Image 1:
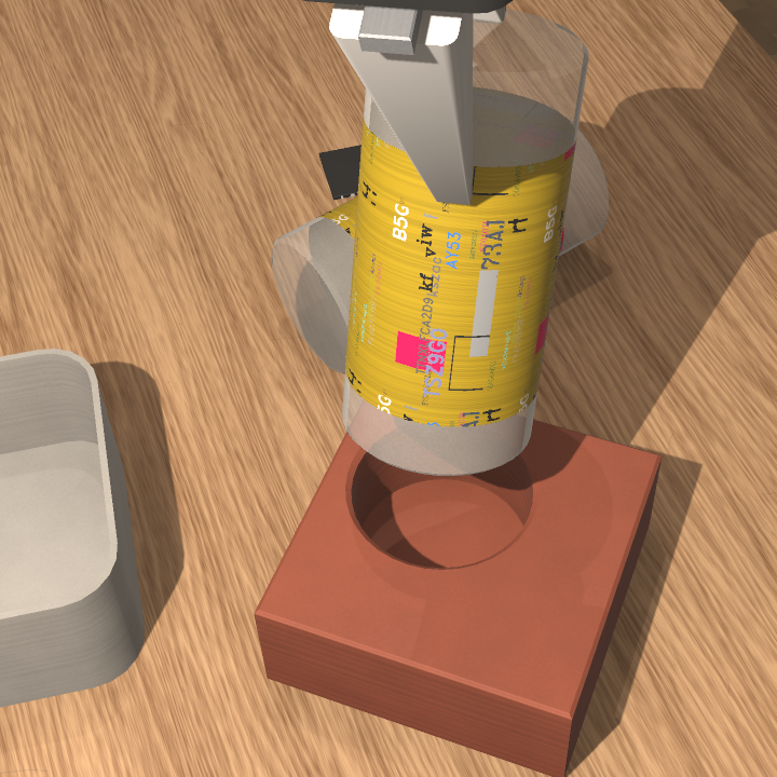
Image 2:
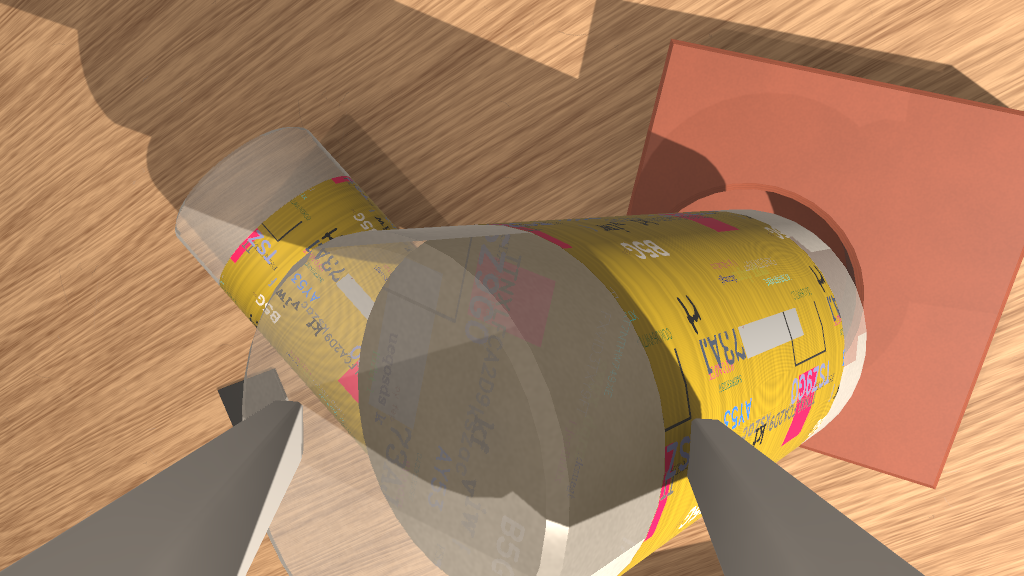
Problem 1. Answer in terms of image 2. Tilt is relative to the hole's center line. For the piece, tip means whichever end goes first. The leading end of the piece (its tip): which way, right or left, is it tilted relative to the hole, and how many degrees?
Right, 20°

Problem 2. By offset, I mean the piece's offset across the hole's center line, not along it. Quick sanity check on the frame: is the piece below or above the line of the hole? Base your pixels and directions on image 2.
Below

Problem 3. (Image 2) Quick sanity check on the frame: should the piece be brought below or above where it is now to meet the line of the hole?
Above

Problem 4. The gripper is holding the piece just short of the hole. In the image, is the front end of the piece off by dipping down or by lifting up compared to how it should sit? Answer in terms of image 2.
down

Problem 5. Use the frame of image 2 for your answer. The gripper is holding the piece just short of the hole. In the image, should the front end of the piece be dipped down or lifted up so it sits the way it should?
up

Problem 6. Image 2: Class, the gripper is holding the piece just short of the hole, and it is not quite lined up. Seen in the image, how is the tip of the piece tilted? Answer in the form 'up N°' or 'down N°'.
down 3°

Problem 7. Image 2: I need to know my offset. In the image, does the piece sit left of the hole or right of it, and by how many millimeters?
Right of it, 1.5 mm

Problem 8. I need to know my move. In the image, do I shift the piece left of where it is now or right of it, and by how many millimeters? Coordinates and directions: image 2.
Left of it, 1.5 mm

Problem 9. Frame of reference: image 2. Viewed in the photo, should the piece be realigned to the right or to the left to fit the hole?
Left
